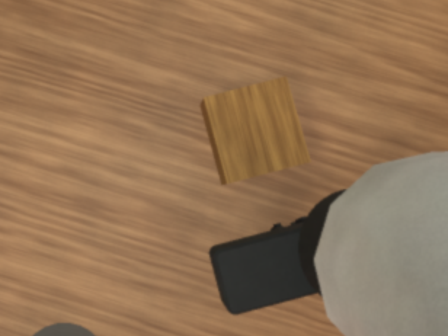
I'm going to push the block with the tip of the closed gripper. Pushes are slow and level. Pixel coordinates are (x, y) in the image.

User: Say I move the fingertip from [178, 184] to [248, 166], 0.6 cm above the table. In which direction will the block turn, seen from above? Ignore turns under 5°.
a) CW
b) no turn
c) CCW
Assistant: c
